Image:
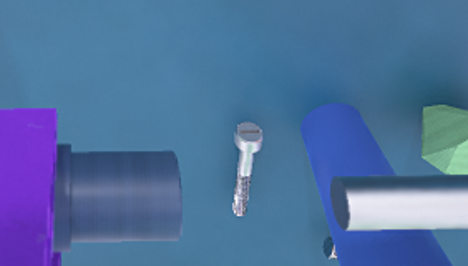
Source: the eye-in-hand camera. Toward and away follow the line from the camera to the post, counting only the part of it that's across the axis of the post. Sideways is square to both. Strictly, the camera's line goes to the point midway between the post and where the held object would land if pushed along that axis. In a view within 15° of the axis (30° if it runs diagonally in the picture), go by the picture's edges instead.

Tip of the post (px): [339, 202]
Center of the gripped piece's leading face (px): [176, 194]
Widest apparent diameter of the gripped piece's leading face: 90 px
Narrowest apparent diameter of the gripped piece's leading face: 11 px
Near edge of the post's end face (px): [348, 202]
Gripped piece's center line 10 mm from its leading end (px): [102, 195]
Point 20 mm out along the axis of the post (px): [187, 205]
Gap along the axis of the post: 21 mm
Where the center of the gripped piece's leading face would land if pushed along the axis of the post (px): [329, 192]

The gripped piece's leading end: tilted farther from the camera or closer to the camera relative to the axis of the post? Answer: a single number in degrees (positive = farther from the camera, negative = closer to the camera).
0

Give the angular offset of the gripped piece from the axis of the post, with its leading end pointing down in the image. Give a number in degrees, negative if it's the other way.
0

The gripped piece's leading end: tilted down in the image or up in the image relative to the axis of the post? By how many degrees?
0°

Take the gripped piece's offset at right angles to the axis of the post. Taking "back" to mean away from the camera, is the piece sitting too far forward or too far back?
too far back

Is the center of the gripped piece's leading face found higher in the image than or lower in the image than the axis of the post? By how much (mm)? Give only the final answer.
Higher, 1 mm

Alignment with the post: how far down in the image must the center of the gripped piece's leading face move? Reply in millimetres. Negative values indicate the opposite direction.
1
